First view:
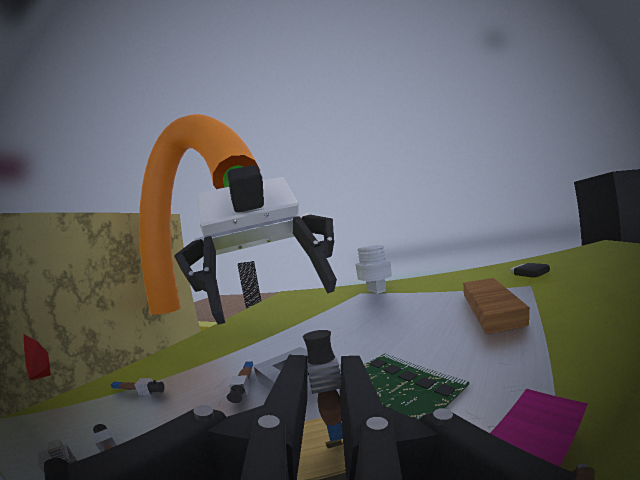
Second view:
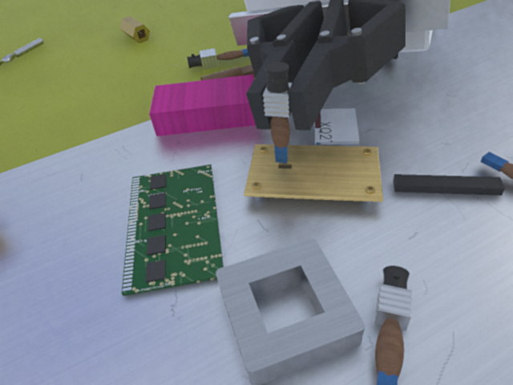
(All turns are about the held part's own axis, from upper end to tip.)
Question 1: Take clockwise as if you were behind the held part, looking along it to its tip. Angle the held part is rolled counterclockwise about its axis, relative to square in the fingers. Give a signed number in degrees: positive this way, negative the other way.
+7.8
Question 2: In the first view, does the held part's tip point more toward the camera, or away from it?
Away
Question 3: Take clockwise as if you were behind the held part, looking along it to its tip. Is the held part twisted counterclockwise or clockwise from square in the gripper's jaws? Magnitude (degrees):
Counterclockwise, 7.8°
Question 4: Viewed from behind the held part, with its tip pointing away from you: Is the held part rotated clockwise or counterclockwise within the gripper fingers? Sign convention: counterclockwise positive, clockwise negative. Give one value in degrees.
+7.8
